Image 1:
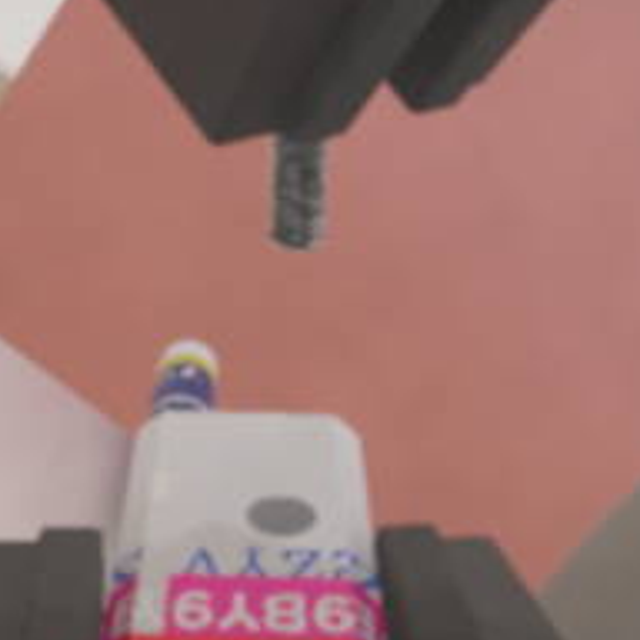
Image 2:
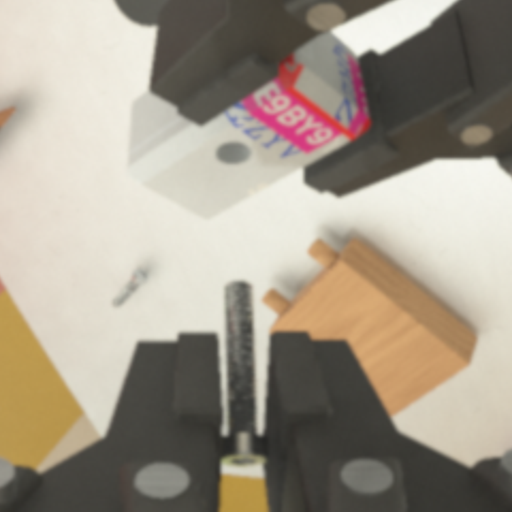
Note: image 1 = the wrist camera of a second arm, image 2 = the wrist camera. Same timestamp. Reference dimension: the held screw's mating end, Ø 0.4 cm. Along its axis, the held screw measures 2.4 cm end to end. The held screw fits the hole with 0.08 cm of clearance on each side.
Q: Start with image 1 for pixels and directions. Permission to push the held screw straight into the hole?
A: Yes. It's lined up and straight, so push it straight in.
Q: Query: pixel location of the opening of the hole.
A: (281, 515)
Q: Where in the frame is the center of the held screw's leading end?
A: (295, 241)
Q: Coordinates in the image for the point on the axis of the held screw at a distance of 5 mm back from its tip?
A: (298, 172)
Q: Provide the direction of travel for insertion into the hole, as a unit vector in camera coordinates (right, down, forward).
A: [0.01, 0.91, 0.42]
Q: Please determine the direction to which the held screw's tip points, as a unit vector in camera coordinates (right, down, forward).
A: [0.01, 0.91, 0.42]
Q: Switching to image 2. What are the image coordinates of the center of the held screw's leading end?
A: (238, 286)
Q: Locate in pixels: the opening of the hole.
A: (233, 153)
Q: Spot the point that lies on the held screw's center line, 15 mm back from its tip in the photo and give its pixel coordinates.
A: (241, 390)
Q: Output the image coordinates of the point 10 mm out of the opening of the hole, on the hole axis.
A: (235, 207)
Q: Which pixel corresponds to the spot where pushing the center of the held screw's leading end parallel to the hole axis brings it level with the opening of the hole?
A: (233, 153)
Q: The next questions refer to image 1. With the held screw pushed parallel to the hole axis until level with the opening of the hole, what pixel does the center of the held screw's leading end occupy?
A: (281, 515)
